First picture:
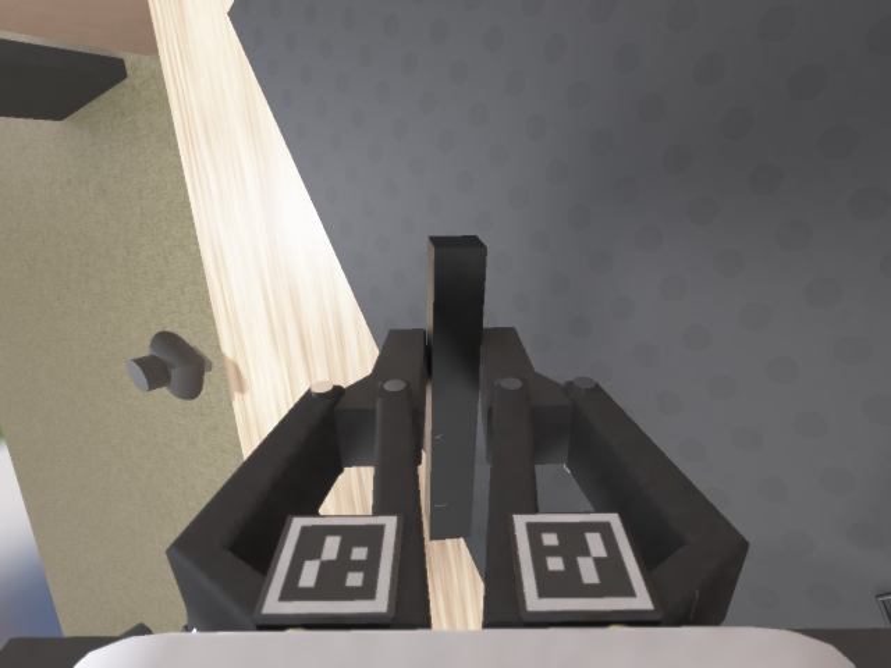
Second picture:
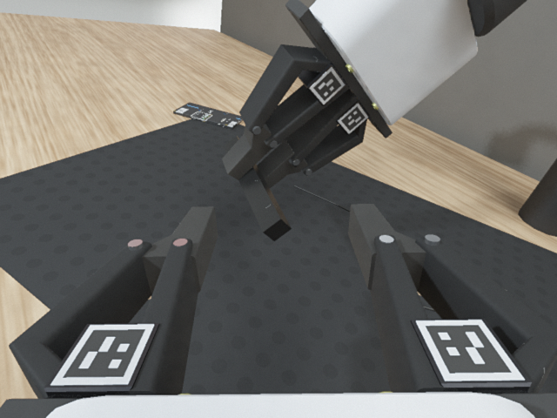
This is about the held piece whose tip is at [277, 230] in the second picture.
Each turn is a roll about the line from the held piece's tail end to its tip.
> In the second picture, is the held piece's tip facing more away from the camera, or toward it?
Toward

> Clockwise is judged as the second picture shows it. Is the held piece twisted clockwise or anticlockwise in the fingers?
Clockwise

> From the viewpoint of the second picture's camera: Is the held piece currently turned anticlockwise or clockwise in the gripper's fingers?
Clockwise

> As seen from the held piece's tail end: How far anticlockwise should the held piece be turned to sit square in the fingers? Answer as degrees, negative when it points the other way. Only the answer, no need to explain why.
-9

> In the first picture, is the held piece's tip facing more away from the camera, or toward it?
Away
